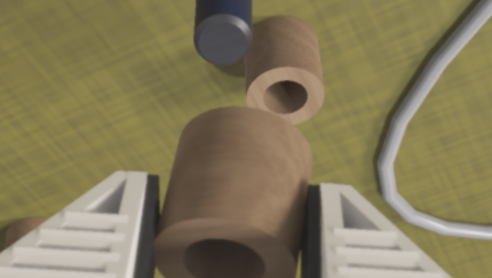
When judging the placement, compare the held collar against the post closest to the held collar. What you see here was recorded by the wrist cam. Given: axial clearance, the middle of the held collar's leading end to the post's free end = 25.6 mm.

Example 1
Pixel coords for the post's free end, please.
(223, 43)
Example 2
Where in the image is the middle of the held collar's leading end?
(245, 153)
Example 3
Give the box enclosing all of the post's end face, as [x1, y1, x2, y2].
[198, 22, 247, 63]
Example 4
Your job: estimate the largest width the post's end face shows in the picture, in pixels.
49 px
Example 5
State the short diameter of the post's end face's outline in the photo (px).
42 px
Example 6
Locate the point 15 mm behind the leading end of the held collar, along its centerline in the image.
(227, 245)
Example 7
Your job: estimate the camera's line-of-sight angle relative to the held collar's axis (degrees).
49°
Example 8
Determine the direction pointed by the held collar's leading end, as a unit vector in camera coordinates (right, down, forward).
[0.15, -0.81, 0.56]
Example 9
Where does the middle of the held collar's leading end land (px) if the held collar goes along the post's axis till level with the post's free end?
(245, 42)
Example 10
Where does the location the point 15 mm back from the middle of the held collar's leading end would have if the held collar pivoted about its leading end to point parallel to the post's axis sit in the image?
(245, 233)
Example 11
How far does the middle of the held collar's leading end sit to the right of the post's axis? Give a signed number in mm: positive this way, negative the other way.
+3
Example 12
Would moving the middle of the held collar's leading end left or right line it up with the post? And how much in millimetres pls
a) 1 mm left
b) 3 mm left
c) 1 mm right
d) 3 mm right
b
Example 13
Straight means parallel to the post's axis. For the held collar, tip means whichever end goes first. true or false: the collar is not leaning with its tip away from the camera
true
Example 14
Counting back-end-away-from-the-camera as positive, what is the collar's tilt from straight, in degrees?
9 degrees
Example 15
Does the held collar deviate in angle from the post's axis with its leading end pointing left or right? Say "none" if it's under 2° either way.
Right
